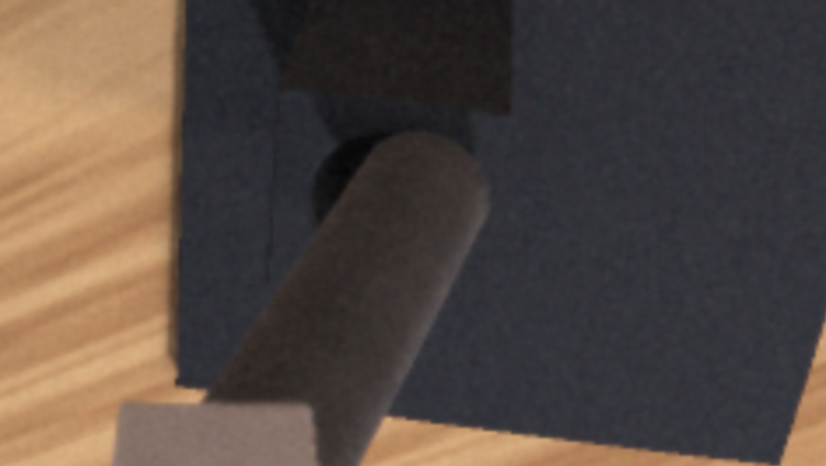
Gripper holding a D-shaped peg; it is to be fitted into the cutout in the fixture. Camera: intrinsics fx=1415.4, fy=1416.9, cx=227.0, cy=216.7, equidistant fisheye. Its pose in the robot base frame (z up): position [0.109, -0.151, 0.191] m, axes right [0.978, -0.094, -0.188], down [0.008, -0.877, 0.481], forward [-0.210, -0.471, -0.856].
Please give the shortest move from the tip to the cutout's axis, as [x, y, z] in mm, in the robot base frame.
[-5.2, -2.7, 0.0]

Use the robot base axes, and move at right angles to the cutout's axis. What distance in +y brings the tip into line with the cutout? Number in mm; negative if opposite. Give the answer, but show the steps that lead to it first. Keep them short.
Move right ≈ -4.6 mm, along [0.98, -0.18, 0.00]
Move away from the camera ≈ 3.6 mm, along [-0.18, -0.98, 0.00]
y: -4.6 × -0.18 + 3.6 × -0.98 = -2.7 mm
=> -2.7

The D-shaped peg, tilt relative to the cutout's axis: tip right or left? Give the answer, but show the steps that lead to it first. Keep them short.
Tip at x=424, y=190
30 mm back along its center line: x=340, y=334
If it were straight, that would be at x=404, y=331
The difference has a component of 62.4 px left
At about 9.99 px/mm, that's 62.4 / 9.99 = 6.2 mm
Its rear end leans asin(6.2 / 30) = 12° that way, so its tip points right
=> right

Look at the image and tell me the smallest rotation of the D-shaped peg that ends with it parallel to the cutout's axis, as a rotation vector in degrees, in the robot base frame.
[-2, 13, 0]

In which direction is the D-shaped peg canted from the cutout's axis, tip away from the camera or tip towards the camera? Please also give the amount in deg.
towards, 4°

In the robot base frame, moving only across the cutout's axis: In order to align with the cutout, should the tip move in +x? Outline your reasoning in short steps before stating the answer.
Move right ≈ -4.6 mm, along [0.98, -0.18, 0.00]
Move away from the camera ≈ 3.6 mm, along [-0.18, -0.98, 0.00]
x: -4.6 × 0.98 + 3.6 × -0.18 = -5.2 mm
=> no

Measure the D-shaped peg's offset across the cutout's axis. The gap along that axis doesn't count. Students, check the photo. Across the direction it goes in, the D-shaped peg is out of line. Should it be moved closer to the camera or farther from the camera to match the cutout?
Farther

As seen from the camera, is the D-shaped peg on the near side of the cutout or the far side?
near
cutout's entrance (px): x=383, y=203
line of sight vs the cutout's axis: 29°
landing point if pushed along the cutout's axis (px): x=425, y=183
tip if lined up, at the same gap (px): x=382, y=210
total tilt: 13°
